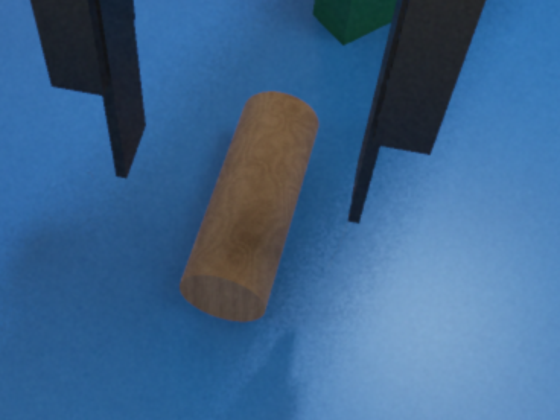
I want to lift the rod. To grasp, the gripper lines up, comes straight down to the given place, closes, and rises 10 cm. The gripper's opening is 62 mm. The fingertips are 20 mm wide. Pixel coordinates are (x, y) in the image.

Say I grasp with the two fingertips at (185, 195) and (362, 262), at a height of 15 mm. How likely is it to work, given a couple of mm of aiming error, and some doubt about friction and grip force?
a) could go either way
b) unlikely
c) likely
a
